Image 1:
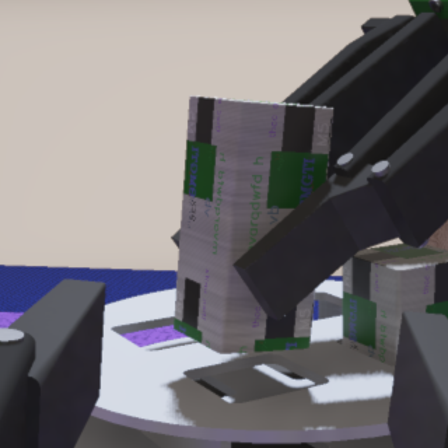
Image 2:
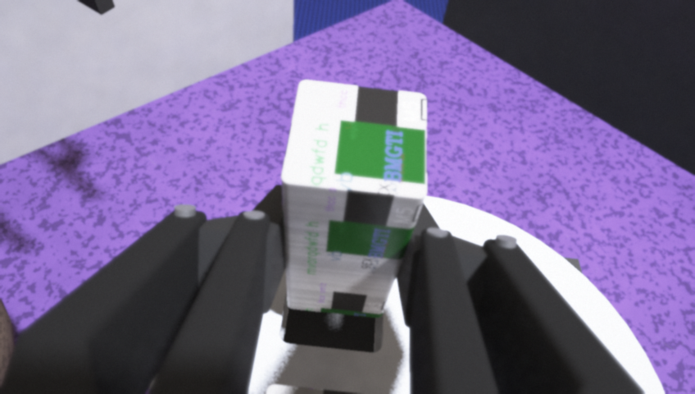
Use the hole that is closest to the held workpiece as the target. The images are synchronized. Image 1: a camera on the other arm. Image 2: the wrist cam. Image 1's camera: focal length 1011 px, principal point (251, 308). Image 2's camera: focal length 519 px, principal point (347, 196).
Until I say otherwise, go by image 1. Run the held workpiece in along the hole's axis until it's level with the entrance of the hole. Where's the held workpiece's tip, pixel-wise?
(241, 379)
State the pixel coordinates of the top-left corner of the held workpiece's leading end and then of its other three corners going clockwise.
(171, 328), (258, 323), (312, 348), (219, 354)
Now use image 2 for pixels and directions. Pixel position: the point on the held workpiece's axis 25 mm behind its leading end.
(344, 230)
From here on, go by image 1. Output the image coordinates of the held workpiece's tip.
(240, 338)
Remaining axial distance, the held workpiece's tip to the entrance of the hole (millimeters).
12.4 mm
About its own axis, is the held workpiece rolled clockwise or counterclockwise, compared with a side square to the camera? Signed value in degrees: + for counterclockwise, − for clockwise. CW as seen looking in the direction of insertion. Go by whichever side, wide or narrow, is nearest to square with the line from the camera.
31
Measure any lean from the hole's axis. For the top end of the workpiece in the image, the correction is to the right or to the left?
left
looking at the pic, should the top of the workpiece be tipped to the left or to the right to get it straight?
left
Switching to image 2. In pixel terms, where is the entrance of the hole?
(334, 301)
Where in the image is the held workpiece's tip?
(338, 269)
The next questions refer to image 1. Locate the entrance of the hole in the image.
(255, 376)
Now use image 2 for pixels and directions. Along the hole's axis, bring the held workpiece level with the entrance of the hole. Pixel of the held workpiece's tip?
(336, 289)
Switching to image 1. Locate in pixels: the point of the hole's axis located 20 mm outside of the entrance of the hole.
(253, 309)
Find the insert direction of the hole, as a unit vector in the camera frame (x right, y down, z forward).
[0.02, 0.96, 0.27]
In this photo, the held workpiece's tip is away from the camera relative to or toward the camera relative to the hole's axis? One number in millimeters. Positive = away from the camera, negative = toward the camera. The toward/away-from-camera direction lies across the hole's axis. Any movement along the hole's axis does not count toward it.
-2.1
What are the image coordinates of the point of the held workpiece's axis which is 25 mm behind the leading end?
(247, 250)
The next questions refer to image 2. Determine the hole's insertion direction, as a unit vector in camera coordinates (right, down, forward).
[-0.09, 0.65, 0.76]
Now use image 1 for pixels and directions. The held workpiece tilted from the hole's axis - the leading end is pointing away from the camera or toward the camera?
toward
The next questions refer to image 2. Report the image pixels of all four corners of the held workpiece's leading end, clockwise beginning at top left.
(299, 225), (386, 234), (382, 318), (286, 308)
